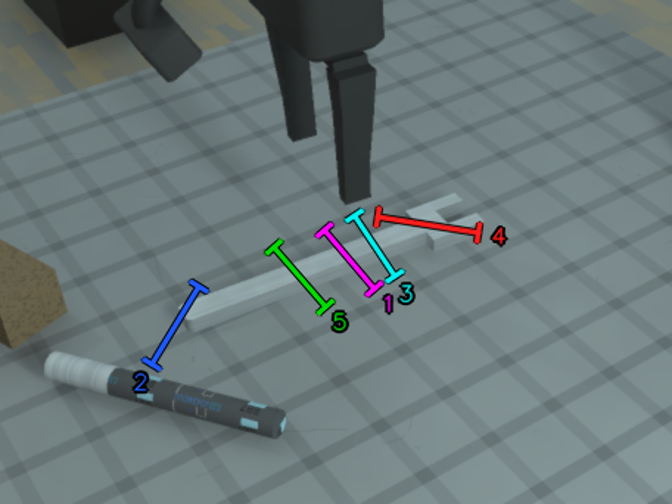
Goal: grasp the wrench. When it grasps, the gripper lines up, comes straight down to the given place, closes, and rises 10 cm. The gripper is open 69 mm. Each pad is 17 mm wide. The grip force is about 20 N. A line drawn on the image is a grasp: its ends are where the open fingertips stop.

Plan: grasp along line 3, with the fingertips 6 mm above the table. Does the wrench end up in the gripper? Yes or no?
Yes
